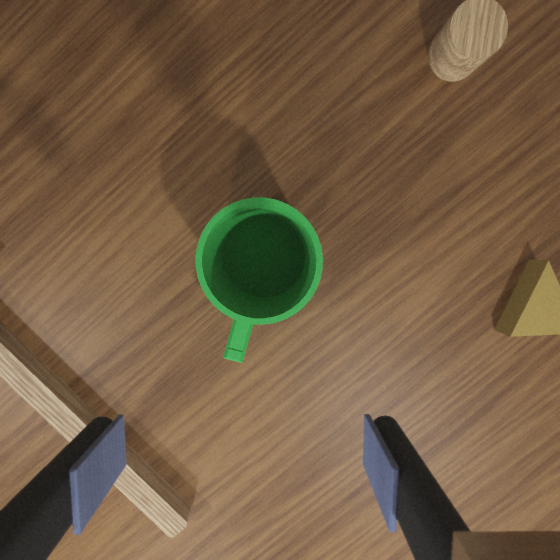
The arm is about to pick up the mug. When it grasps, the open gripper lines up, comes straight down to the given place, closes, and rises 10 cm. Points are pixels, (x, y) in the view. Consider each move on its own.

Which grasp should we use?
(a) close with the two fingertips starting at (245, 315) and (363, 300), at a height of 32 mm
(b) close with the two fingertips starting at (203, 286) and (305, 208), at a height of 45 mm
(b)

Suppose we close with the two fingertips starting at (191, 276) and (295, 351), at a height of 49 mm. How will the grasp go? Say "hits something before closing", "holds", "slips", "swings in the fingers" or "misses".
holds

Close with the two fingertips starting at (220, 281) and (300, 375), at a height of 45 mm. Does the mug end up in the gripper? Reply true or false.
false

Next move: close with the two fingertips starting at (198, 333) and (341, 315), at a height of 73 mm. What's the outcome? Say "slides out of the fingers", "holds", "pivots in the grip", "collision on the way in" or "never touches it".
slides out of the fingers

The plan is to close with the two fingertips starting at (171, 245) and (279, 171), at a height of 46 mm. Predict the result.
It slips out as the fingers close.

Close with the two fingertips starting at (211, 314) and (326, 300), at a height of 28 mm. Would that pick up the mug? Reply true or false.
true

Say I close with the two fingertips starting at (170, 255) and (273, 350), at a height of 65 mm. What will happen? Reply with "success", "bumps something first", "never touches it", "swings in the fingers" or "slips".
slips

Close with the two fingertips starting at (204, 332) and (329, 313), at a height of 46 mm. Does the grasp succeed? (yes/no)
yes

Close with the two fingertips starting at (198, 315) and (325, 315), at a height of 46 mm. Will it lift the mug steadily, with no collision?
Yes

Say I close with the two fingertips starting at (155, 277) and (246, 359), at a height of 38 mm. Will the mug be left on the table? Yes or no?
No
